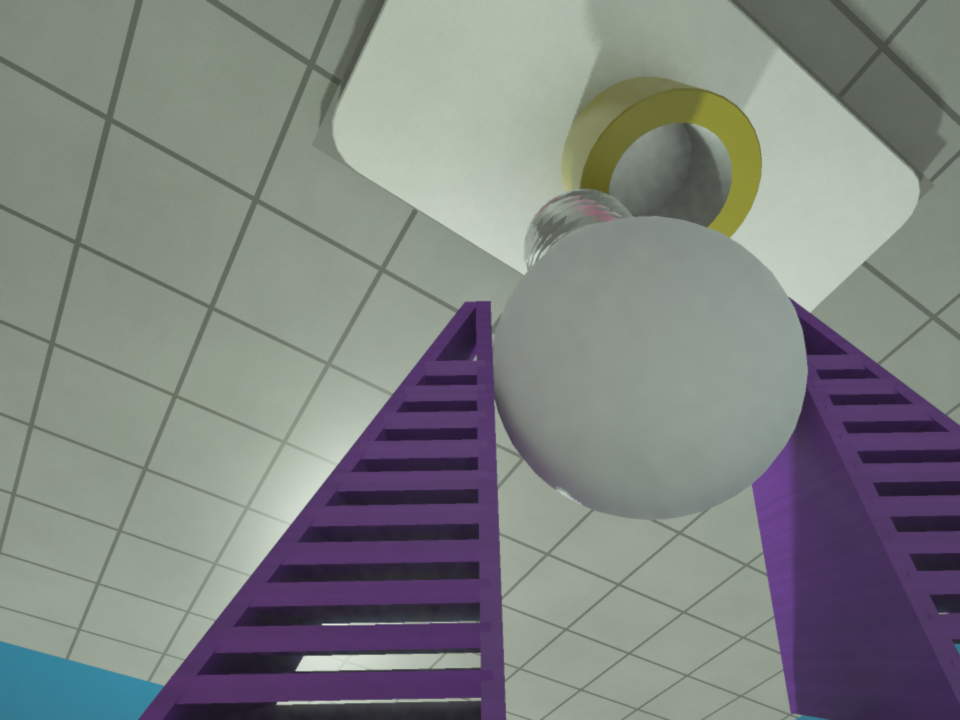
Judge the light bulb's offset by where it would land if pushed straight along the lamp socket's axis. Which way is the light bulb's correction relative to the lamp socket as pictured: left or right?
Right
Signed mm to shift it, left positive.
-19.5 mm
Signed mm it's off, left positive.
19.5 mm
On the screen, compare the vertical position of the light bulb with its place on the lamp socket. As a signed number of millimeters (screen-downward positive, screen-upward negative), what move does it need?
-11.8 mm
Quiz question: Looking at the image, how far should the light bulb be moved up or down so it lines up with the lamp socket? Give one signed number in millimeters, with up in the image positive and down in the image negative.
+11.8 mm
